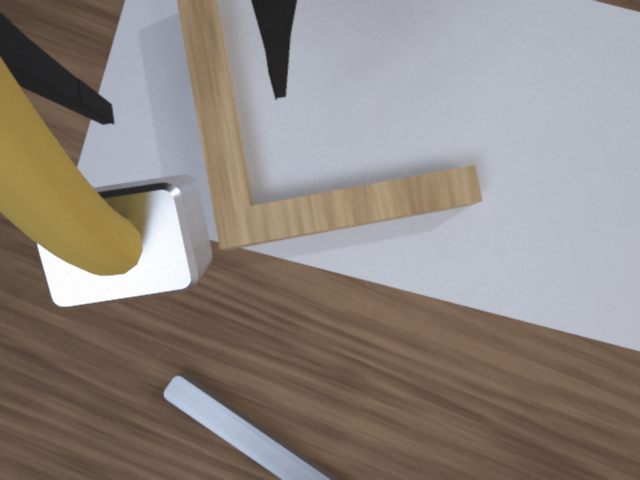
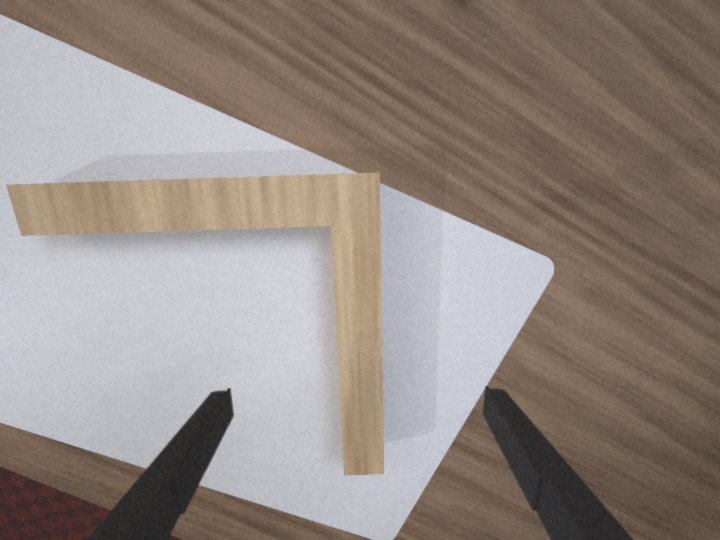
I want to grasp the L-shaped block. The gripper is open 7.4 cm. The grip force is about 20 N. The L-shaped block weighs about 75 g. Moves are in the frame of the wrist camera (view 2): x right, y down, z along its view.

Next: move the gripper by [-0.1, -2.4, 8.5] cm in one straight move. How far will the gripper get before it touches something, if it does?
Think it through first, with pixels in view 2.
Path of the gripper's tip: [358, 400] to [357, 297]
Height above the table: 7.9 cm to -0.9 cm
After 7.9 cm, a finger hits the table at [430, 294].
Answer: About 7.9 cm

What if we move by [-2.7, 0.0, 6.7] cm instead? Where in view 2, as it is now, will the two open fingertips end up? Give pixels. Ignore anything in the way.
[228, 349] and [379, 348]

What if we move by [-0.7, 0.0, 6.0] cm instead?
[264, 353] and [422, 352]

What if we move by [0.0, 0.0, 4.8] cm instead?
[273, 359] and [444, 358]

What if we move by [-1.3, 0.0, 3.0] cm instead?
[227, 372] and [421, 370]
